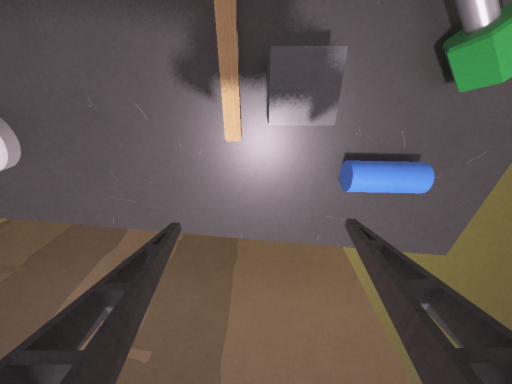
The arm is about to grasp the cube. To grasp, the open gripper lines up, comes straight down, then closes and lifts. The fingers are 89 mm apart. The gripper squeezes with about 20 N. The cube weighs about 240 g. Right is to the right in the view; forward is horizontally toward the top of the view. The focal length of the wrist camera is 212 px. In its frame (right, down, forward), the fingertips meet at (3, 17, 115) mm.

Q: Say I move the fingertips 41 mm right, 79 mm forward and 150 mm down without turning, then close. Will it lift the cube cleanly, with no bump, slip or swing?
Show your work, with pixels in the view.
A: Open fingertips: (257, 69) and (347, 65)
Their height above the table: 35 mm
Way in: clear.
The fingers overlap it by 30 mm from their tips.
Width at the pads: 63 mm
Once gripped, the pads press on it head-on.
Weight: about 240 g
Center of mass: (299, 87), 18 mm horizontally from the middle of where it's gripped
The pads can hold that.
Answer: Yes.
